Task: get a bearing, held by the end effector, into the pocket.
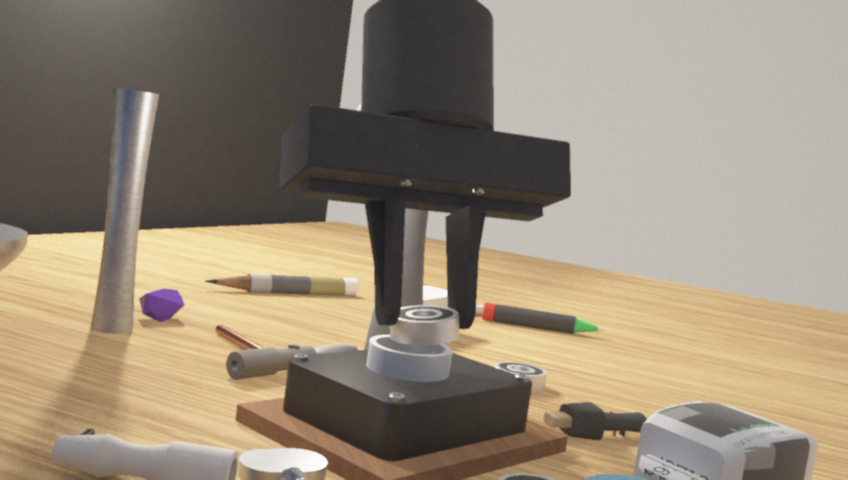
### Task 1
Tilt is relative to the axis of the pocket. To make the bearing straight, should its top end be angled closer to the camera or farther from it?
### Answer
It should be angled farther from the camera.
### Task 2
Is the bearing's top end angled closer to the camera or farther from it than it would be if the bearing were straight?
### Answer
It's angled closer to the camera.
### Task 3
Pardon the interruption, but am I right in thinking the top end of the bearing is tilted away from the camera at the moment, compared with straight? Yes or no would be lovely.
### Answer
No
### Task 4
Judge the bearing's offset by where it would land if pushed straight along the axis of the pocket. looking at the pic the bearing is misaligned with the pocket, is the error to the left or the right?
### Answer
to the right
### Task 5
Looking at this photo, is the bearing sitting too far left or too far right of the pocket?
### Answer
It's sitting too far right.
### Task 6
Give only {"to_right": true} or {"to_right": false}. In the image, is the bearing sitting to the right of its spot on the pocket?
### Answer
{"to_right": true}
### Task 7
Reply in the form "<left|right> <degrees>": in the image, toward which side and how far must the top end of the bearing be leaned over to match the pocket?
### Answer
right 8
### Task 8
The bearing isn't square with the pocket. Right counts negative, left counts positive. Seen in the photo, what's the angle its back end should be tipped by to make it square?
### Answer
-8°
